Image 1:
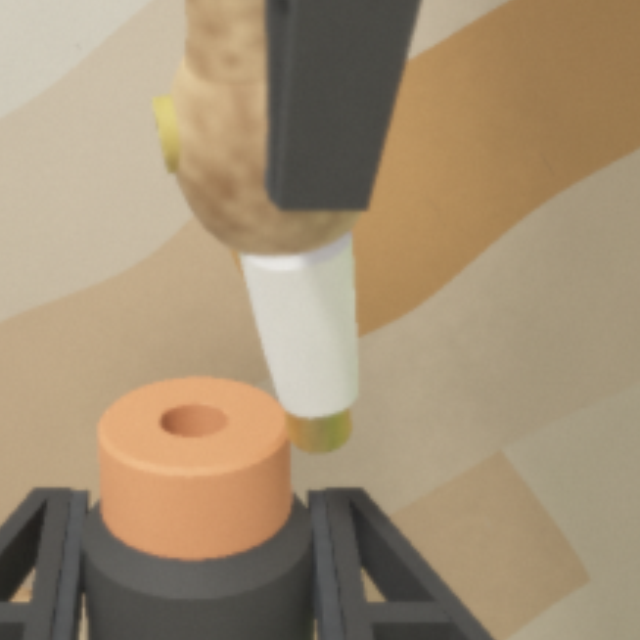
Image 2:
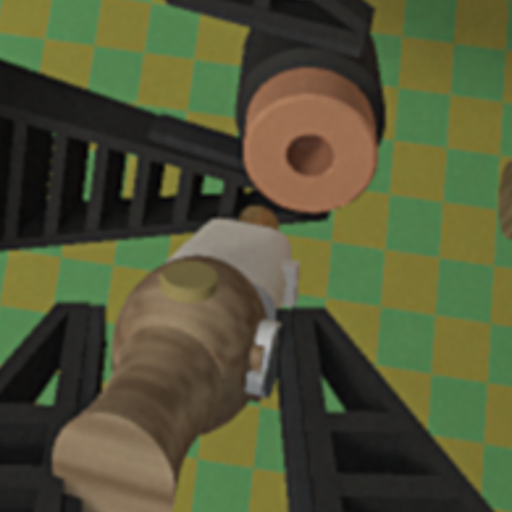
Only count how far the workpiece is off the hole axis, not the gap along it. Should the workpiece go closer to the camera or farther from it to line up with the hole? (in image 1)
Farther
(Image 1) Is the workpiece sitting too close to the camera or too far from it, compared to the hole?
Too close
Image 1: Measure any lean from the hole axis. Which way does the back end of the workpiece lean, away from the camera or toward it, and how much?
Toward the camera, 14 degrees.
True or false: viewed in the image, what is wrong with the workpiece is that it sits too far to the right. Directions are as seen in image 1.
True
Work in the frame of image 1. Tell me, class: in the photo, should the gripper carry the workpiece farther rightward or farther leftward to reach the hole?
It should carry it farther leftward.
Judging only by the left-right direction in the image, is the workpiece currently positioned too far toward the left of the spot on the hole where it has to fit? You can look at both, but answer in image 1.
No
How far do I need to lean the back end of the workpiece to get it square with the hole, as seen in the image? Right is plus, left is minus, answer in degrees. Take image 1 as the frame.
7°
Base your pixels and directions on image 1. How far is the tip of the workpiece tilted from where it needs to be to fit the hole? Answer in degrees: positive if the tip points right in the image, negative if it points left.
+7°
